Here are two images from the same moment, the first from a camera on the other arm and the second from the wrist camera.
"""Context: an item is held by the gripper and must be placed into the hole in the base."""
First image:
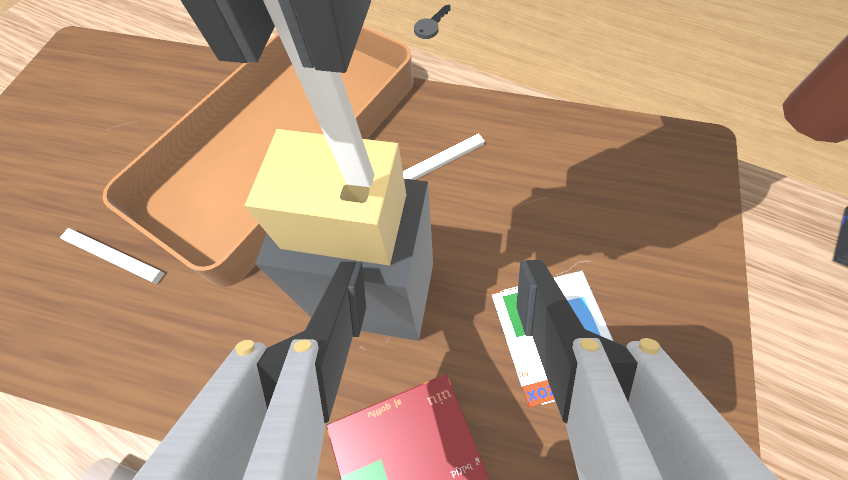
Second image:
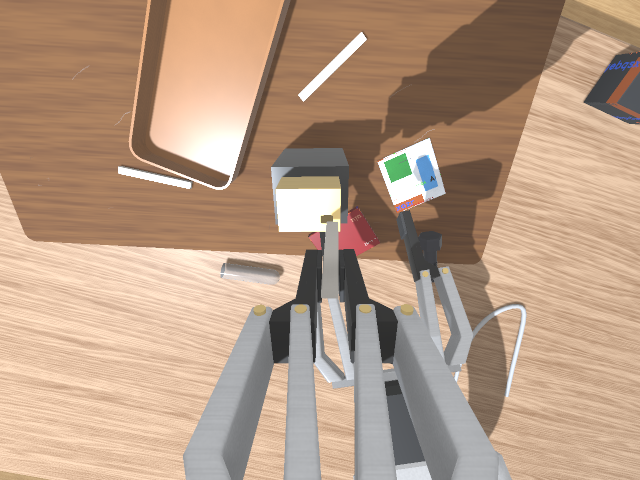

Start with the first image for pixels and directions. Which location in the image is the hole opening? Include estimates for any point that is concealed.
x=354, y=193
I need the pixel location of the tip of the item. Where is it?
x=360, y=178
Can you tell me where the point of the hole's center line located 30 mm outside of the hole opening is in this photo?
x=333, y=135
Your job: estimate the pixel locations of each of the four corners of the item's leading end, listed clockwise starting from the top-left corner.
x=350, y=170, x=375, y=173, x=371, y=187, x=345, y=184
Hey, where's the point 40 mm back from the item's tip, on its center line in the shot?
x=321, y=81
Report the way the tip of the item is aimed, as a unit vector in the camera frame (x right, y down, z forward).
[0.09, 0.43, 0.90]
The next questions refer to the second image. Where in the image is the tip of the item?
x=332, y=224
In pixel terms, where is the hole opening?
x=326, y=219
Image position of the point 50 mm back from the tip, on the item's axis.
x=331, y=260
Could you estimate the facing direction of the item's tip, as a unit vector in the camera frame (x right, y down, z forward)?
[0.06, -0.43, 0.90]
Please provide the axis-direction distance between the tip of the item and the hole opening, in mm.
10.0 mm
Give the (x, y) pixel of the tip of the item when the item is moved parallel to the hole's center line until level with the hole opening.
x=331, y=219
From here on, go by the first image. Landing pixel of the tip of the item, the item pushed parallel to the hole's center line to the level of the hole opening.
x=365, y=195
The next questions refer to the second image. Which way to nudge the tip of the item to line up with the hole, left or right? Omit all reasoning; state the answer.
left
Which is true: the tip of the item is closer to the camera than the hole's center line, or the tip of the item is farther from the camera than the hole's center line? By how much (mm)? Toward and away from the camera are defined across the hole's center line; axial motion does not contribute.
farther, 0.3 mm
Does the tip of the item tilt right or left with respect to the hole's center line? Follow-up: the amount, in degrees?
right, 2.4 deg
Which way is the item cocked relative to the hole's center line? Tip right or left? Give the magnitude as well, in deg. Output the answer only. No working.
right, 2.4 deg
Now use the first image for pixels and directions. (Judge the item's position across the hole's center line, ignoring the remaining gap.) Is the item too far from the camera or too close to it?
Too close to the camera, by 2.1 mm.
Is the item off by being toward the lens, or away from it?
Toward the lens, 2.1 mm.
